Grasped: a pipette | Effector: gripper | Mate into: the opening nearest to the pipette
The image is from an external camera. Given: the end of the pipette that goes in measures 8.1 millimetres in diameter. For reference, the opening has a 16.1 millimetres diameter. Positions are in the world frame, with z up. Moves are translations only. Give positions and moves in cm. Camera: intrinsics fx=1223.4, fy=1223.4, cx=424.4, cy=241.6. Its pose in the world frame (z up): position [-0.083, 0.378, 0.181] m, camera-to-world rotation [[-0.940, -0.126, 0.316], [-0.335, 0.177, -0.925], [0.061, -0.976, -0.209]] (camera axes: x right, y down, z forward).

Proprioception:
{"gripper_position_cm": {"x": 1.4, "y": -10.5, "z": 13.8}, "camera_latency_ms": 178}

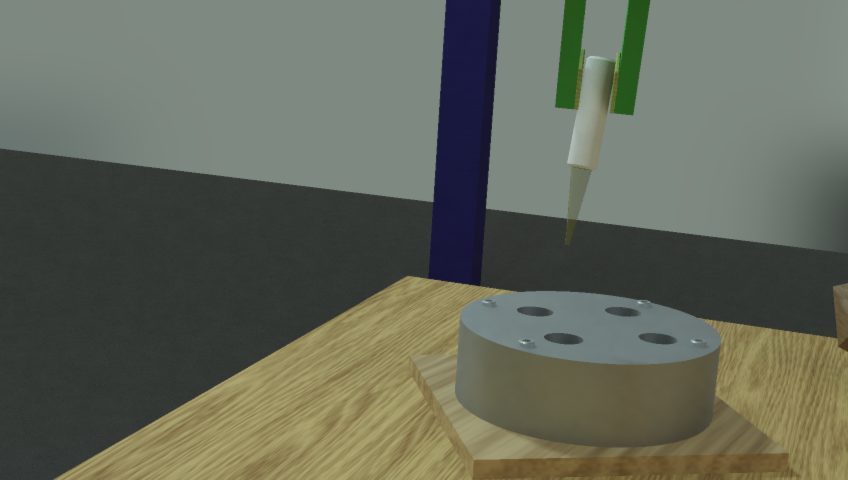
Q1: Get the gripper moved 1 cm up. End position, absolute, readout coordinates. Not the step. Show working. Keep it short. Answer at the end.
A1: Now at {"x": 1.4, "y": -10.5, "z": 13.8}
Move by {"x": 0.0, "y": 0.0, "z": 1.0}
x: 1.4 + 0.0 = 1.4
y: -10.5 + 0.0 = -10.5
z: 13.8 + 1.0 = 14.8
Answer: {"x": 1.4, "y": -10.5, "z": 14.8}

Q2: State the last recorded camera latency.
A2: 178 ms
